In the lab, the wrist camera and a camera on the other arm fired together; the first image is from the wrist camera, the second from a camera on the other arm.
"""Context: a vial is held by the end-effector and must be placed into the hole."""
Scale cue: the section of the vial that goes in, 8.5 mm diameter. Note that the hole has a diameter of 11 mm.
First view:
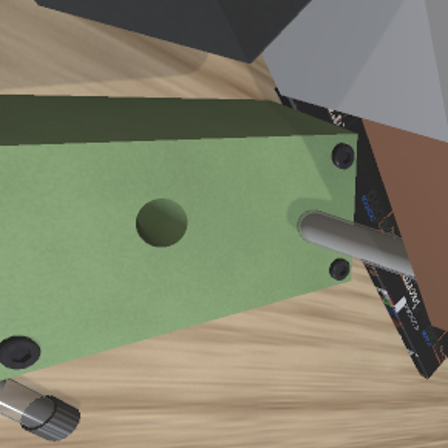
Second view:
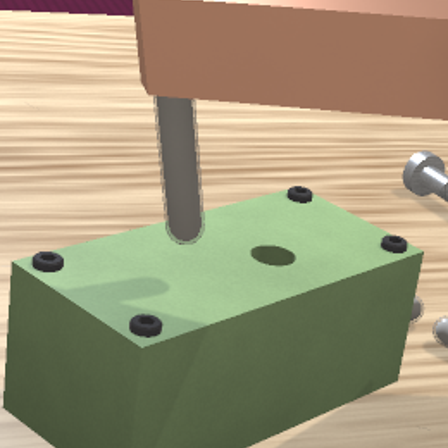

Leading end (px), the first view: (301, 222)
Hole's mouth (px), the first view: (162, 223)
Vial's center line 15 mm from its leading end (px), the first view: (352, 239)
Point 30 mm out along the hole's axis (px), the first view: (247, 273)
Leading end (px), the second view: (186, 241)
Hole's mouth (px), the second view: (273, 255)
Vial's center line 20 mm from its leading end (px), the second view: (179, 164)
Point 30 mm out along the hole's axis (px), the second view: (290, 138)
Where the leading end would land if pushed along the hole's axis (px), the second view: (181, 281)
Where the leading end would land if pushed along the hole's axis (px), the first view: (275, 209)
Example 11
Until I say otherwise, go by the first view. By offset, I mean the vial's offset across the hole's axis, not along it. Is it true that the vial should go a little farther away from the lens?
No
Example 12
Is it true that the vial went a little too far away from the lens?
Yes
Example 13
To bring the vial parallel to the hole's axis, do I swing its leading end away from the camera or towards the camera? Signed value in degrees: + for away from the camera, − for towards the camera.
11.2
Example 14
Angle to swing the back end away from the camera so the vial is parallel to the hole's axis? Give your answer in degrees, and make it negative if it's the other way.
-11.2
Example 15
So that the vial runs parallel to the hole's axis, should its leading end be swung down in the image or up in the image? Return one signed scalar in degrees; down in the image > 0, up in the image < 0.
-7.8
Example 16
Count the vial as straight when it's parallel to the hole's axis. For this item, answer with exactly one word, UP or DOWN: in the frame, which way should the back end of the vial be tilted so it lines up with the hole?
DOWN
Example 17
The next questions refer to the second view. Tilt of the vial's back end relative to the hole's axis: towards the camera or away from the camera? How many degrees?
10.1° towards
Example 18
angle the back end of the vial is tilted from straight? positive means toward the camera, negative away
+10.1°
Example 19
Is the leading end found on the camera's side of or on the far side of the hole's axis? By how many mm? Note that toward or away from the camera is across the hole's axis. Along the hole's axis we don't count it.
20 mm to the camera's side
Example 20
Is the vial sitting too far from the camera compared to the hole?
No
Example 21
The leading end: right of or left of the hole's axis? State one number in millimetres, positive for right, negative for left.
-20
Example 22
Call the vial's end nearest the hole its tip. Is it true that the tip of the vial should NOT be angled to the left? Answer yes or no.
no
